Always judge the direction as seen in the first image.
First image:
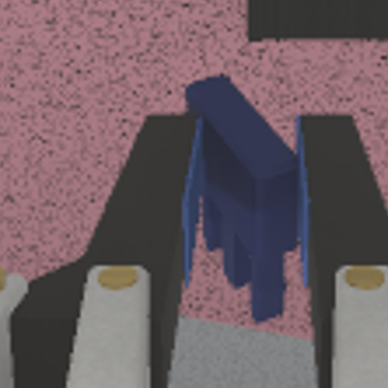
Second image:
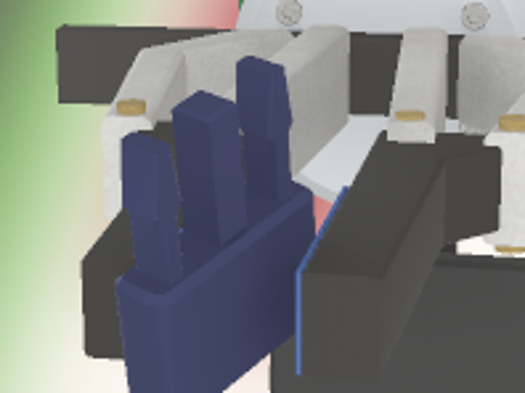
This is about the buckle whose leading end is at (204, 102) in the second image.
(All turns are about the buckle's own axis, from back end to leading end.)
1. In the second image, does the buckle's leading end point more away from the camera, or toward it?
toward
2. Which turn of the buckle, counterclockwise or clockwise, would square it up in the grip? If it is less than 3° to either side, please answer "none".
clockwise
